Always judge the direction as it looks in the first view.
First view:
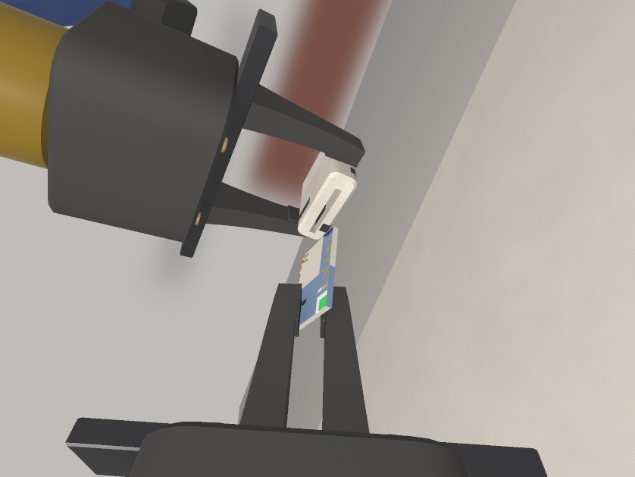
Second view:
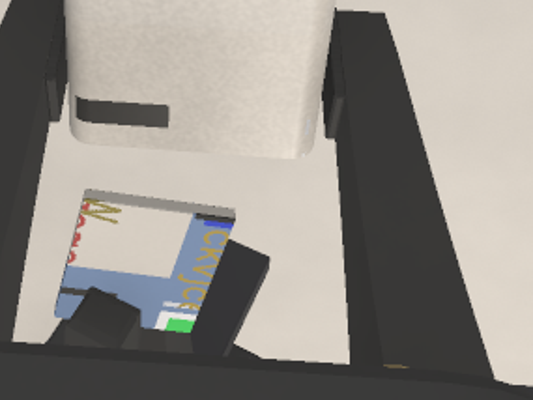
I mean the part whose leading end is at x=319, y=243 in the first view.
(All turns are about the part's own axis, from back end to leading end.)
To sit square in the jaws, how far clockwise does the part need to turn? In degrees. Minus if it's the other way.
-27.5
